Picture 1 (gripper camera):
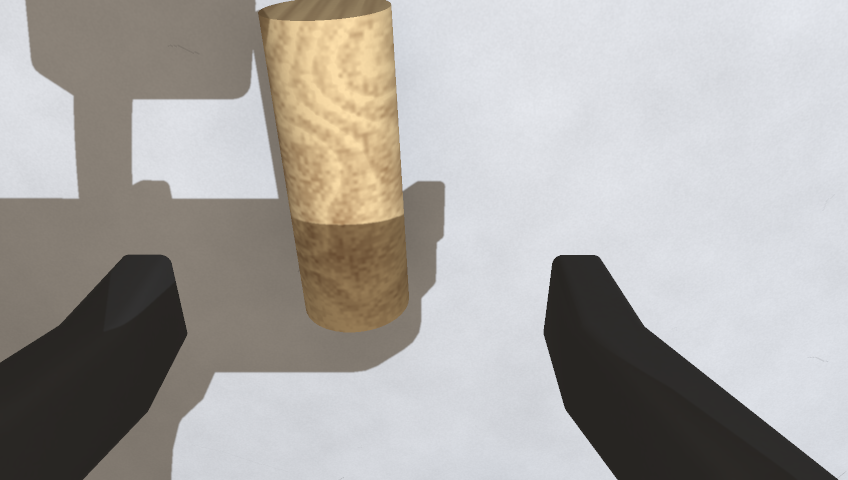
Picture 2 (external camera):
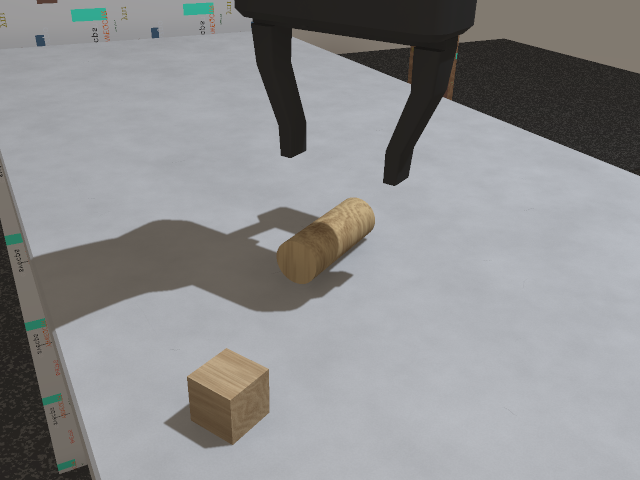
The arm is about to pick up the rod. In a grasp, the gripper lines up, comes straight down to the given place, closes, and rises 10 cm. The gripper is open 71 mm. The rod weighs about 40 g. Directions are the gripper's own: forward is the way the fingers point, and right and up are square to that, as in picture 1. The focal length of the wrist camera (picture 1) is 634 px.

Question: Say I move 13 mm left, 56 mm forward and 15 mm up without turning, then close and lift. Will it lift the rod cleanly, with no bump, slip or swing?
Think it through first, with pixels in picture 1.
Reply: Open fingertips: [191, 125] and [466, 126]
Their height above the table: 17 mm
Way in: clear.
The fingers overlap it by 14 mm from their tips.
Width at the pads: 31 mm
Once gripped, the pads press on it about 5° from head-on.
Weight: about 40 g
Center of mass: [343, 171], 14 mm horizontally from the middle of where it's gripped
The pads can hold that.
Answer: Yes.
